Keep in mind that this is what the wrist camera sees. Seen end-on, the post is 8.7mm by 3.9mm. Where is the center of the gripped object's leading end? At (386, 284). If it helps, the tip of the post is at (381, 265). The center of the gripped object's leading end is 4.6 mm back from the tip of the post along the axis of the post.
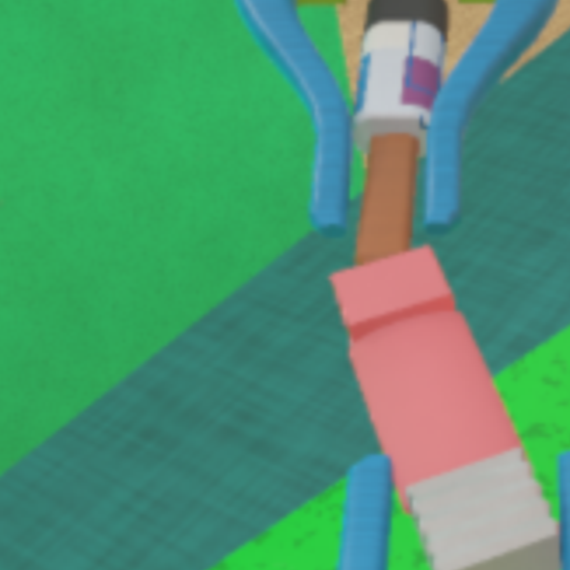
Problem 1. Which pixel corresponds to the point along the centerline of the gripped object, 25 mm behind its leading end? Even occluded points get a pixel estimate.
(434, 402)
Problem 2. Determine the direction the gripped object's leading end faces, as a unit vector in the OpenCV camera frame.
[-0.36, -0.70, 0.62]
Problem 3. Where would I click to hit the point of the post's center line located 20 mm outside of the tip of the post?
(370, 370)
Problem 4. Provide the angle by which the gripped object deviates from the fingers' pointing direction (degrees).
21
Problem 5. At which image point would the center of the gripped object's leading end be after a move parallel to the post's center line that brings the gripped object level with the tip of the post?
(388, 261)
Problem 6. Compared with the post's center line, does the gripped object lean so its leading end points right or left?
left
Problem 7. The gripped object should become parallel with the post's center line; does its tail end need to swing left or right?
left
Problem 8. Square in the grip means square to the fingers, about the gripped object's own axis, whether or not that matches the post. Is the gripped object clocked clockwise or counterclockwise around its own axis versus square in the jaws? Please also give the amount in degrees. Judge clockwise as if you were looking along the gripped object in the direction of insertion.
2° counterclockwise
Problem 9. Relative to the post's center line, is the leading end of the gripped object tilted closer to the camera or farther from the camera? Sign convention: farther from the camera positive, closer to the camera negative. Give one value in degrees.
10
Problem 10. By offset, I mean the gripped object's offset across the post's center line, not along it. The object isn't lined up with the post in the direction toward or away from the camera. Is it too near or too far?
Too near
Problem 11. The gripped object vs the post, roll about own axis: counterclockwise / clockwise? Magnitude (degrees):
2° counterclockwise
